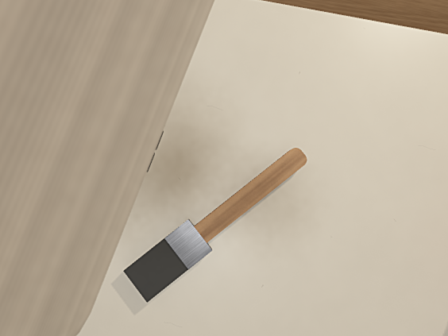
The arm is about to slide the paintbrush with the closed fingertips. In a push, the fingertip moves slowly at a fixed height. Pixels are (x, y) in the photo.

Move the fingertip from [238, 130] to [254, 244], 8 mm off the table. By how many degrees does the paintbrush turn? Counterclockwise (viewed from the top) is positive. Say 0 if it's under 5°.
-35

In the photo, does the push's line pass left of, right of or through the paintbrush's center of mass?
Right of it

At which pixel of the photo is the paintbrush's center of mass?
[208, 228]

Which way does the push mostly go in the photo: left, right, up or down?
down
